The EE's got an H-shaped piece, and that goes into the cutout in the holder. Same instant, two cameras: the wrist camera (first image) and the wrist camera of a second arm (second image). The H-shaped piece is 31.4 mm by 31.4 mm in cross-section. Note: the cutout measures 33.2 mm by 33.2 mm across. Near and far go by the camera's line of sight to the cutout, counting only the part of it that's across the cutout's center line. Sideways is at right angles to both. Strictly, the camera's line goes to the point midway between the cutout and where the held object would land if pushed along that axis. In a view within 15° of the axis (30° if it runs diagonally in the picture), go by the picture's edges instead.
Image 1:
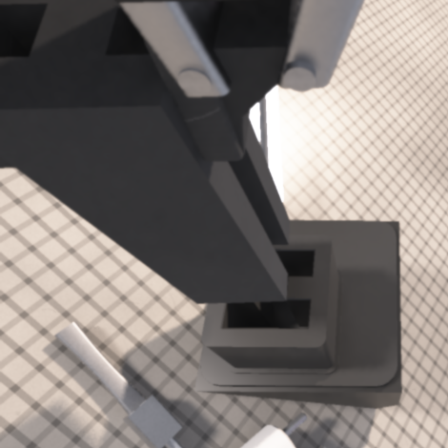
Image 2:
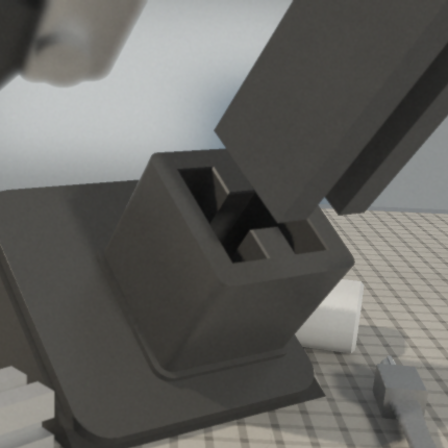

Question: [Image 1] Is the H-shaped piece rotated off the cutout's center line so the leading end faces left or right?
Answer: right

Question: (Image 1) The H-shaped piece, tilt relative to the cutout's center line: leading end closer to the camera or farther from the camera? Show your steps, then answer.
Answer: If it were straight, the H-shaped piece would be seen about 28° from end-on
It's seen about 25° from end-on
Its rear end leans 28 - 25 = 3° closer to the camera, so its leading end points farther from the camera
Final answer: farther

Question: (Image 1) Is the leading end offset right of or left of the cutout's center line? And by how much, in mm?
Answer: left, 2.7 mm

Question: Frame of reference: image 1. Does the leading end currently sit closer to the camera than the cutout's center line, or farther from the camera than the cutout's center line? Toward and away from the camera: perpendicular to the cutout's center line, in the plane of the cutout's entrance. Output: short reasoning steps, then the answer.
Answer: Image 1: leading end at x=245, y=260, cutout at x=269, y=287
Image 2: leading end at x=289, y=172, cutout at x=253, y=209
Let g be the gap along the axis, d the offset away from image 1's camera, and s the offset to the right in image 1
s ≈ -2.7 mm
In image 1 it looks 13.1 mm out along the axis: 0.4 g + 0.91 d + 0.02 s = 13.1
In image 2 it looks 12.8 mm out along the axis: 0.8 g - 0.61 d + 0.03 s = 12.8
Solving: g = 20.3 mm, d = 5.5 mm
Final answer: farther
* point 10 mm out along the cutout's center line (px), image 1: x=264, y=278
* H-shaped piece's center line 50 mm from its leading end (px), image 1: x=199, y=198
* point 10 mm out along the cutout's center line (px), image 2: x=270, y=184
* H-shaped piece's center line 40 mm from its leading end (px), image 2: x=384, y=42
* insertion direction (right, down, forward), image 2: [-0.33, 0.58, 0.74]
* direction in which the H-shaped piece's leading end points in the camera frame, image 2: [-0.38, 0.60, 0.70]
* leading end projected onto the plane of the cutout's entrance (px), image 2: x=254, y=224
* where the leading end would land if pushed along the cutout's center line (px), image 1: x=257, y=280

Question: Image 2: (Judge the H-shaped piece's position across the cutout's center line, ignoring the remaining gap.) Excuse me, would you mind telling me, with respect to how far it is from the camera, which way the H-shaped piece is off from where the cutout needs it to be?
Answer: Too near the camera

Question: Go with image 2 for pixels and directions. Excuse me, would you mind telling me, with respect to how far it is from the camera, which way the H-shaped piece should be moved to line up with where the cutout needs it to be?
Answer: Farther from the camera
